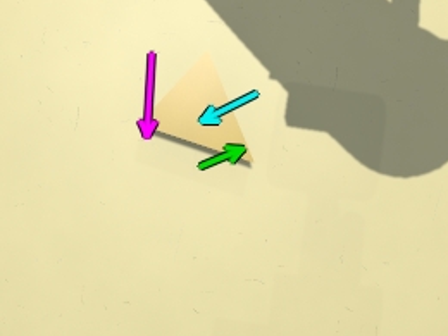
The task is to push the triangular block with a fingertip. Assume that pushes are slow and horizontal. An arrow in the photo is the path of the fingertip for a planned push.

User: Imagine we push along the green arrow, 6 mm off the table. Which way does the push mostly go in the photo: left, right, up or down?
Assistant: right

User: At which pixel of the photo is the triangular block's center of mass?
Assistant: (200, 112)

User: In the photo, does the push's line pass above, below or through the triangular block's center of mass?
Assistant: Below it

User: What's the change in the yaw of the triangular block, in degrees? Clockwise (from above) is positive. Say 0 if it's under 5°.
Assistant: -23
